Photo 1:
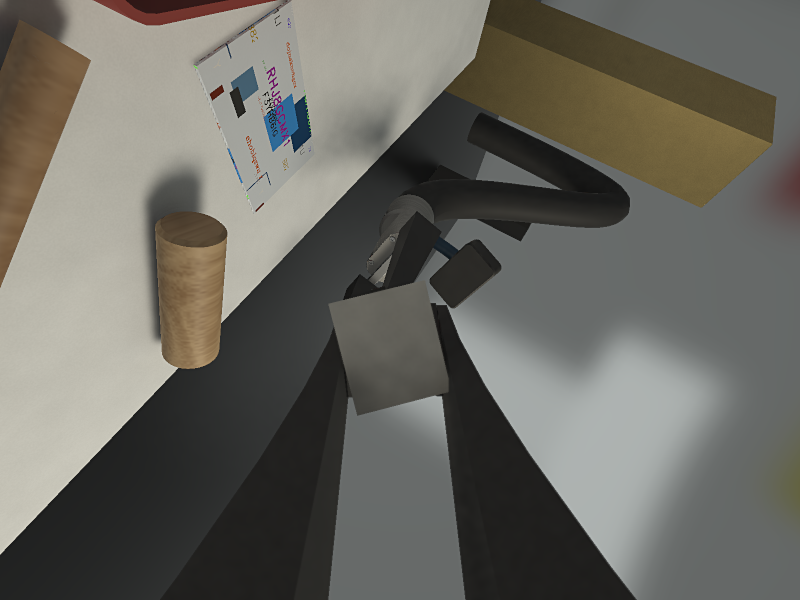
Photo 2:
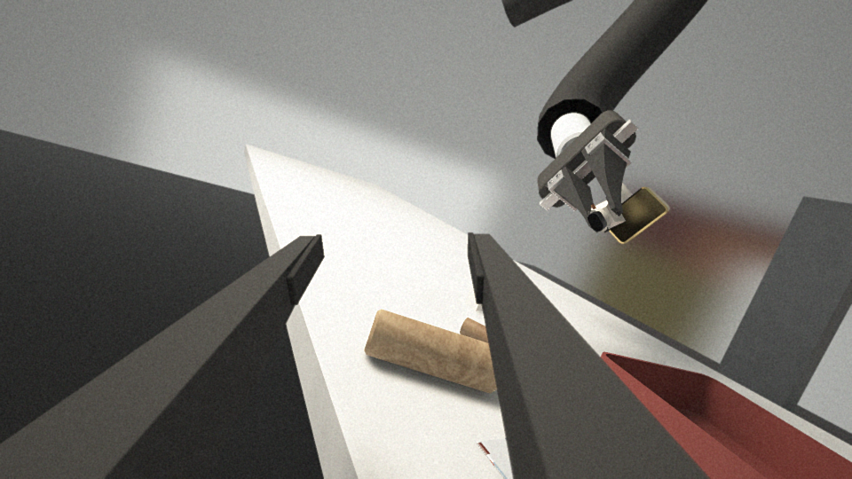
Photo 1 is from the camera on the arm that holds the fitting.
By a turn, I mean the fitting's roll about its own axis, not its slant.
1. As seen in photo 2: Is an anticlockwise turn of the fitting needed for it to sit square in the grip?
yes

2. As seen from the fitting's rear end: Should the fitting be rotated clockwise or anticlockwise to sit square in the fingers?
clockwise

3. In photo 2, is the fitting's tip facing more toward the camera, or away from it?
toward

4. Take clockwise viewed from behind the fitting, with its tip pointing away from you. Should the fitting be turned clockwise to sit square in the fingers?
yes

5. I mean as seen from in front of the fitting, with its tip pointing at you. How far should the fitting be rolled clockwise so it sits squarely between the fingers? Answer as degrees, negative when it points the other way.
-13
